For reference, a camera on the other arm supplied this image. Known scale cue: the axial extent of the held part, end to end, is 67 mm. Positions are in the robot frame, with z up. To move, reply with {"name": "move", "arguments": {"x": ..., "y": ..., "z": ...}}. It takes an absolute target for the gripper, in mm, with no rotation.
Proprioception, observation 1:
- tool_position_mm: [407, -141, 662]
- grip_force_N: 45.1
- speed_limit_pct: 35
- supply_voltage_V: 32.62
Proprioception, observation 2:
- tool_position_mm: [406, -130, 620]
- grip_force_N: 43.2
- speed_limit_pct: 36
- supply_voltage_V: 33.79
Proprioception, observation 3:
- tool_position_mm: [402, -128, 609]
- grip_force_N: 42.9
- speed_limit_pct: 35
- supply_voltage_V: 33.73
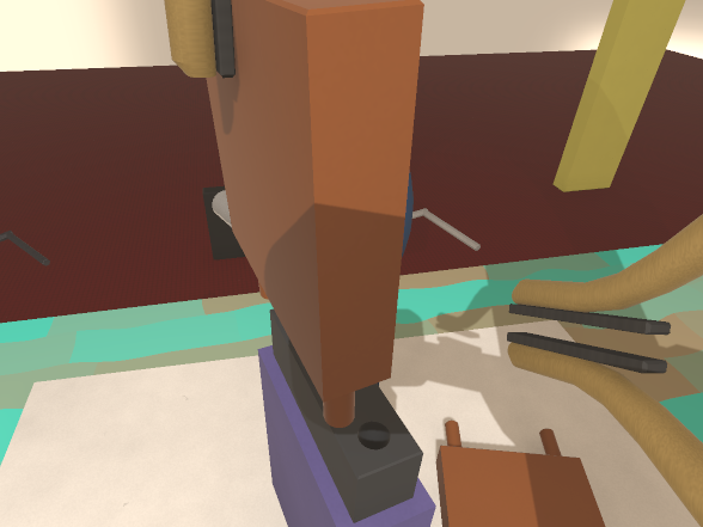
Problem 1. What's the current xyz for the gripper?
[402, -128, 609]
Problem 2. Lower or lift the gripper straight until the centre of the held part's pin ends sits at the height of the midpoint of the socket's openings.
{"name": "move", "arguments": {"x": 402, "y": -128, "z": 597}}
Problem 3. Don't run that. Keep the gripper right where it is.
{"name": "move", "arguments": {"x": 402, "y": -128, "z": 609}}
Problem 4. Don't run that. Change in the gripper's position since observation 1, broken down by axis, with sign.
[-5, 13, -53]
